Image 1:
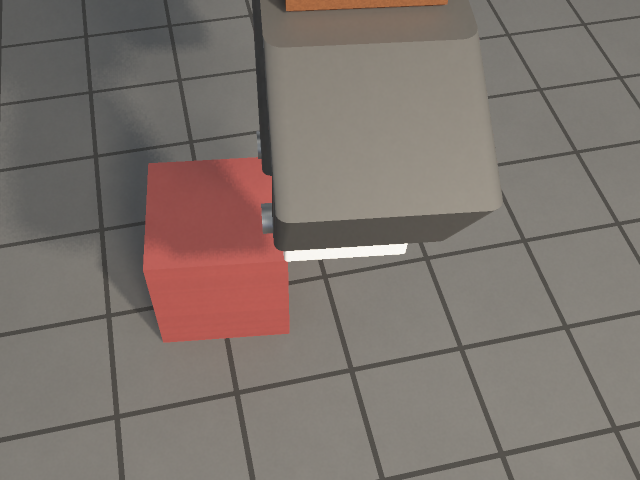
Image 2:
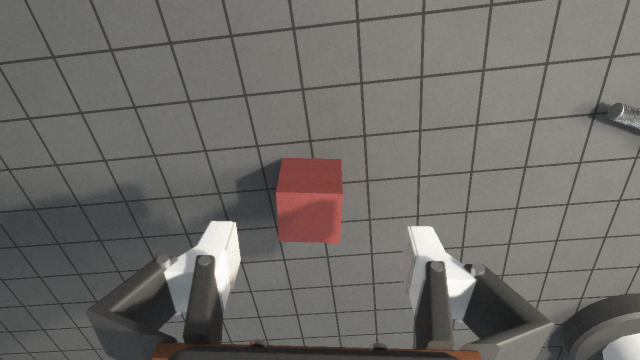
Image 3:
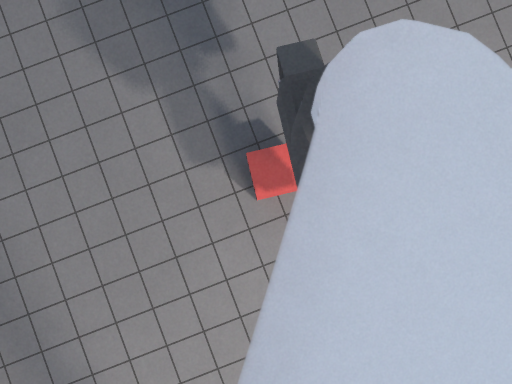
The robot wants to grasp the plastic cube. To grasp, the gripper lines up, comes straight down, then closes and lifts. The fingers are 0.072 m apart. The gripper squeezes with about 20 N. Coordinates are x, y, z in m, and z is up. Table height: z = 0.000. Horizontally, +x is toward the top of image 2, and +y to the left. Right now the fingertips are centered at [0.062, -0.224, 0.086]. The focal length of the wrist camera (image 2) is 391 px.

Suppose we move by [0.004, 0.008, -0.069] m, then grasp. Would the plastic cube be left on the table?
Yes
